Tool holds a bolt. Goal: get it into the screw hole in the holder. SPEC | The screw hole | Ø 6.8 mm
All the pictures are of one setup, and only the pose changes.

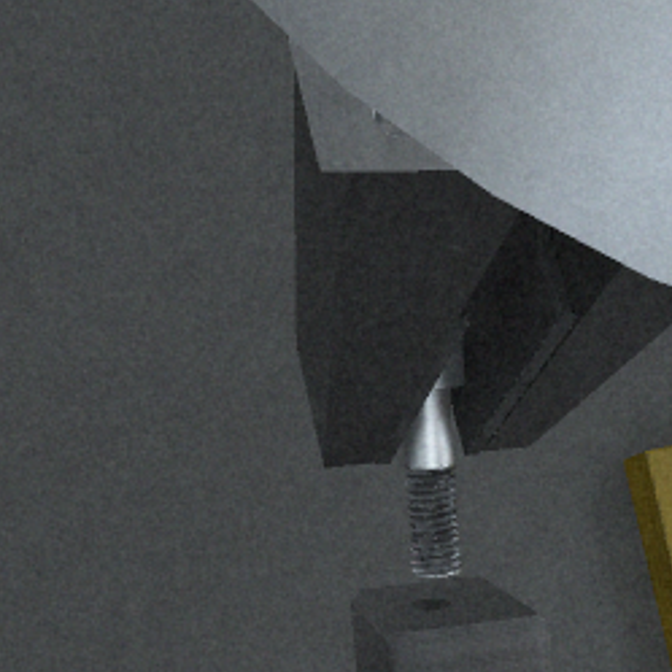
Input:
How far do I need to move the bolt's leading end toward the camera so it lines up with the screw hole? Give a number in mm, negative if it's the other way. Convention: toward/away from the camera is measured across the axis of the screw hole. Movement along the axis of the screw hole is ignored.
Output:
-6.3

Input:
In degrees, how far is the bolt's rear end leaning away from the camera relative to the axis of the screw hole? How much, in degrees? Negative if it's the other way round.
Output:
-1

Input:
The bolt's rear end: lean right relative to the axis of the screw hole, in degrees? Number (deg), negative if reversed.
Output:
0

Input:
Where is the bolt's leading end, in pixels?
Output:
(436, 572)

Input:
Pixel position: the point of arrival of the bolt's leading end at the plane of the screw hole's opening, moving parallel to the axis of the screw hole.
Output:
(439, 616)

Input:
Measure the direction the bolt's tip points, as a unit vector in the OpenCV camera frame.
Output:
[0.06, 0.97, 0.24]

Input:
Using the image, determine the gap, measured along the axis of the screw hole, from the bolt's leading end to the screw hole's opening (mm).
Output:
5.4 mm

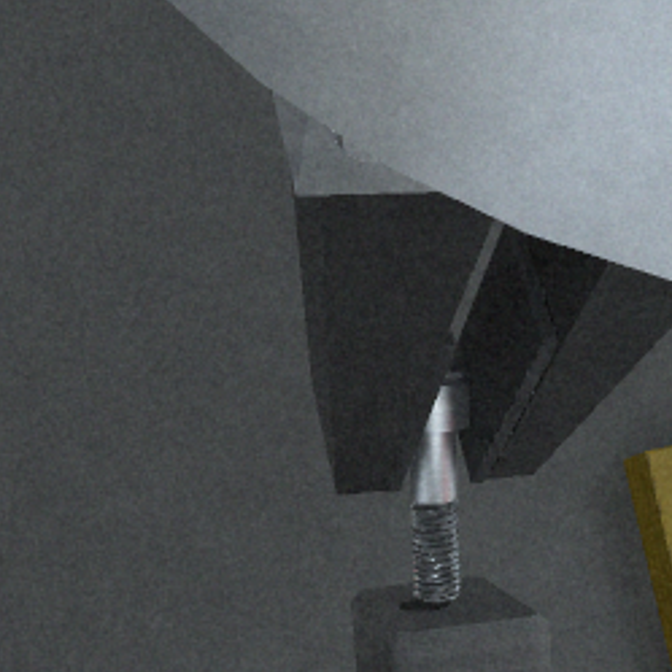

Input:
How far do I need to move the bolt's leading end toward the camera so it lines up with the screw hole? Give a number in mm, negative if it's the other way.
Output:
2.8

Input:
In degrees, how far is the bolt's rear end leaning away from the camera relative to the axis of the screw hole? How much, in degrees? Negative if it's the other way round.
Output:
-5

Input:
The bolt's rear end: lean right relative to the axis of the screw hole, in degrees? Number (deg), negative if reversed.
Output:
2

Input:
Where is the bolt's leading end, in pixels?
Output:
(437, 595)

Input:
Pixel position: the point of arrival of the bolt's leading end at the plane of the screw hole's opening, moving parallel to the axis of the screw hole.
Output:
(437, 599)

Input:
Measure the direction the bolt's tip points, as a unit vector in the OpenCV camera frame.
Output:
[0.02, 0.95, 0.32]

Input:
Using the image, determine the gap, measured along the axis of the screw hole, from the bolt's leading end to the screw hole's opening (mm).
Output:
0.4 mm

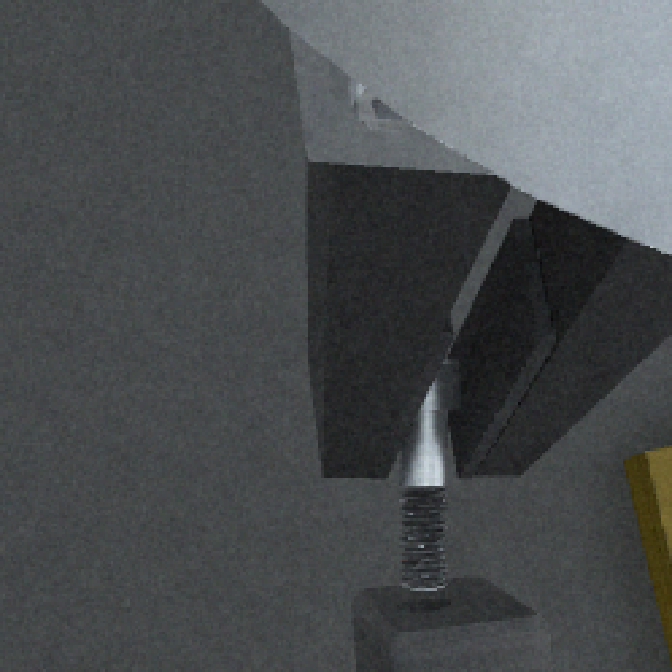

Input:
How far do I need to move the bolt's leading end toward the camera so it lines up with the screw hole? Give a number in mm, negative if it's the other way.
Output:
0.0

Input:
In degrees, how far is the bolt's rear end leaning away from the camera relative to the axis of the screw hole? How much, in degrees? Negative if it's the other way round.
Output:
5

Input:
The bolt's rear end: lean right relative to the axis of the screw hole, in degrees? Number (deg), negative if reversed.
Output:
4

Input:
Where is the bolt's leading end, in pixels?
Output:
(423, 587)

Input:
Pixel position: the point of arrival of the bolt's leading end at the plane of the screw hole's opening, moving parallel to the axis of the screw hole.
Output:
(424, 605)

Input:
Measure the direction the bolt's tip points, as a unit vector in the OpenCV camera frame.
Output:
[-0.01, 0.99, 0.14]

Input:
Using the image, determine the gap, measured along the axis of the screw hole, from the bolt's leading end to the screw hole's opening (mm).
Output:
2.2 mm

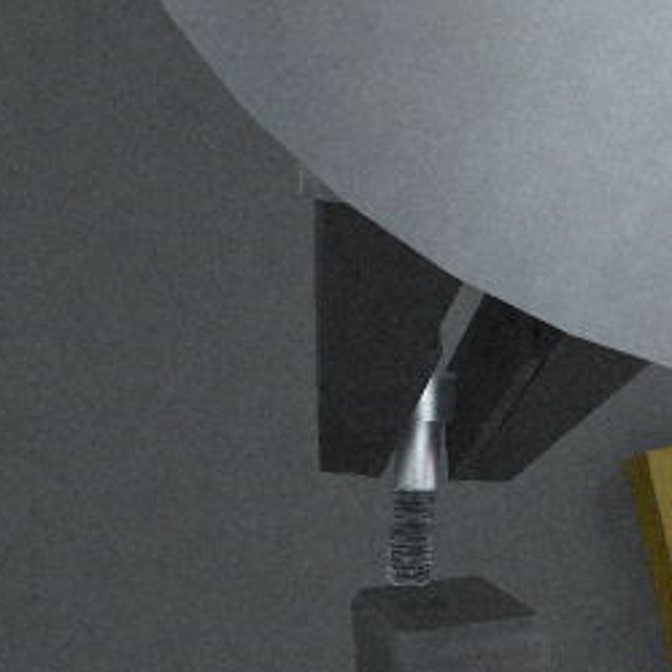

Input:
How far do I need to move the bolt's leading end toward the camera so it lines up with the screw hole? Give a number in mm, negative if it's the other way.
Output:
10.1

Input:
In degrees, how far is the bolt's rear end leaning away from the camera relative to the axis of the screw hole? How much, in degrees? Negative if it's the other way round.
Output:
-1

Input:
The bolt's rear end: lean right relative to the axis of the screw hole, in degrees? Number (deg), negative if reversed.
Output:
9

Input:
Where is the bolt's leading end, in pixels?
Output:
(406, 581)

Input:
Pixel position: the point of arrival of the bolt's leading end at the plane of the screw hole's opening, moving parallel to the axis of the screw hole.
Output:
(407, 588)

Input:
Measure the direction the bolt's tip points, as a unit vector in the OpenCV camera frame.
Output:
[-0.09, 0.97, 0.23]

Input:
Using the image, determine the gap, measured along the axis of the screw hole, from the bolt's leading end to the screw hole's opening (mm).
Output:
0.9 mm

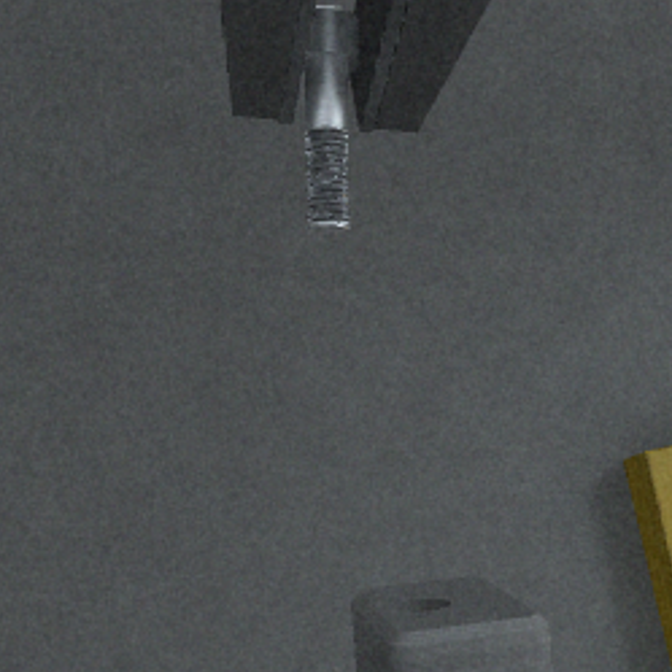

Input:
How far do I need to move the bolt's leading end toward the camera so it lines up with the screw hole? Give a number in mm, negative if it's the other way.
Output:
25.0

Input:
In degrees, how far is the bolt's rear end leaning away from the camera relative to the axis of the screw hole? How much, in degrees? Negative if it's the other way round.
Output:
7

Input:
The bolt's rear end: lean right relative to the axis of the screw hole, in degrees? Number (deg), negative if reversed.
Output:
4

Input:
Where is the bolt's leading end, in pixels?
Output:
(328, 229)

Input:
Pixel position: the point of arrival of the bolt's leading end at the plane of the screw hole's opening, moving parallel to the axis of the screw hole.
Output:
(356, 569)

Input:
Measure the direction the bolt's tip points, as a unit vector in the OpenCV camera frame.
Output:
[0.00, 1.00, 0.09]

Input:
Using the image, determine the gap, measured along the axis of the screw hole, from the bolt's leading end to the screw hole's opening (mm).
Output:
47.6 mm

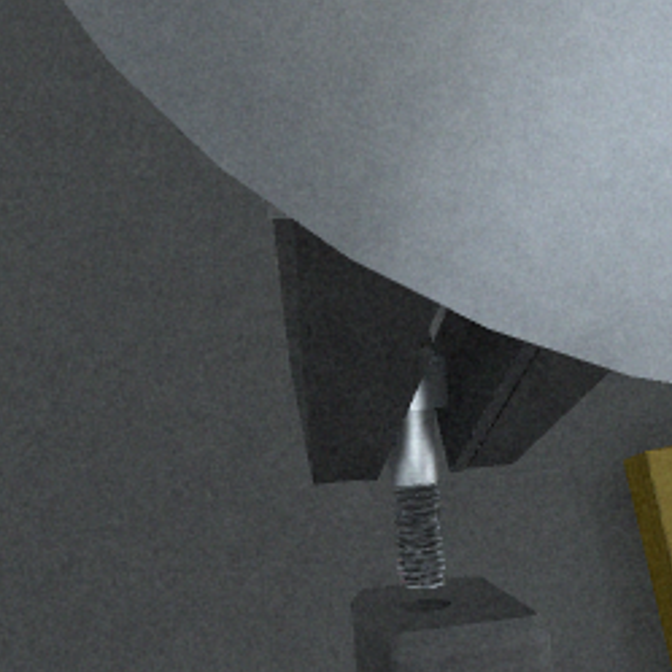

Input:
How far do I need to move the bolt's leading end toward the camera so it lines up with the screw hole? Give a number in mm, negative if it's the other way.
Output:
0.0

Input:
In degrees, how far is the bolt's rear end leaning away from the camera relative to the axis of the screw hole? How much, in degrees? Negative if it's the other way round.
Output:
0

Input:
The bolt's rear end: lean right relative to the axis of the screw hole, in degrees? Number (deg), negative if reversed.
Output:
0

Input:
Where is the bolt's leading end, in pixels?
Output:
(422, 584)

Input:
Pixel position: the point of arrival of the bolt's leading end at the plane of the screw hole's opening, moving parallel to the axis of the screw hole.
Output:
(424, 605)

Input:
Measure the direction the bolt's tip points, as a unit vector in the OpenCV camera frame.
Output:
[0.06, 0.97, 0.23]

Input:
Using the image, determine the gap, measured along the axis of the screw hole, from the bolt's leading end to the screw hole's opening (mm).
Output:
2.7 mm

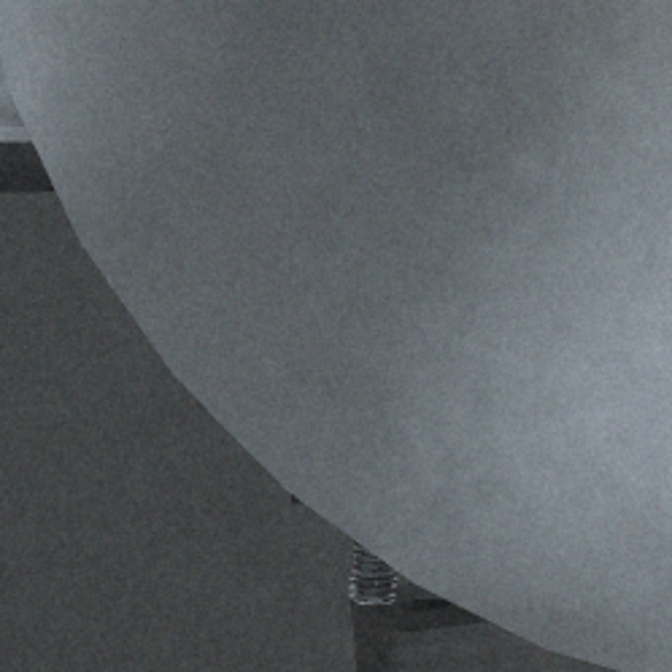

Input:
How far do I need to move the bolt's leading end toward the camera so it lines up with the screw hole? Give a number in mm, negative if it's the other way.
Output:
-1.4

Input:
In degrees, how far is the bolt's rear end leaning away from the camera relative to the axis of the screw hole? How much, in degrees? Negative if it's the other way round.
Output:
-1

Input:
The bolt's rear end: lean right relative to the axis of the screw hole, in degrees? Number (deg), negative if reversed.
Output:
9

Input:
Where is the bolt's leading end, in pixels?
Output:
(372, 600)

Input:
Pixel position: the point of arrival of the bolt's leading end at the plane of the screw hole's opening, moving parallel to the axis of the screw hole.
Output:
(373, 611)

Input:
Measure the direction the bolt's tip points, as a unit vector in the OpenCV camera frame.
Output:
[-0.10, 0.97, 0.24]

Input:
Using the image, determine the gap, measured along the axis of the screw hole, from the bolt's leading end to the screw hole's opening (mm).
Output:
1.5 mm

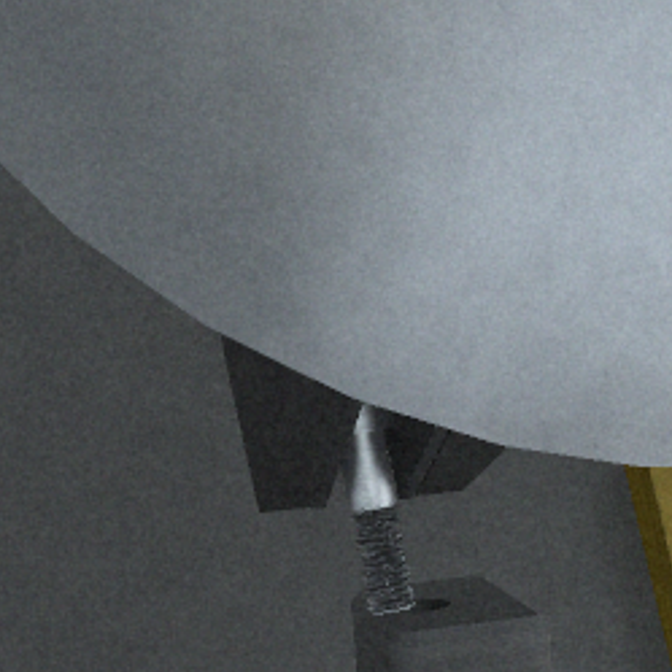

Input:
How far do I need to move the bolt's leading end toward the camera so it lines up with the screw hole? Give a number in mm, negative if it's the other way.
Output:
-2.5

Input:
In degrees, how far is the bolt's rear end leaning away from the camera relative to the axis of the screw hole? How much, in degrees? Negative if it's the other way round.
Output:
2

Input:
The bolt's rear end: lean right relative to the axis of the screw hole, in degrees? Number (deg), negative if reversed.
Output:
-6

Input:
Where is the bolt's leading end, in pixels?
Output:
(392, 608)

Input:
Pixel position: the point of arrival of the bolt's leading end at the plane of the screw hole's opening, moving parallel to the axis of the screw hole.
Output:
(392, 612)

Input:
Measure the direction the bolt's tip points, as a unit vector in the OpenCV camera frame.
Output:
[0.17, 0.97, 0.20]

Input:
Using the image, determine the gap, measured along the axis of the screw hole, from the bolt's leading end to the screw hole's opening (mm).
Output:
0.5 mm
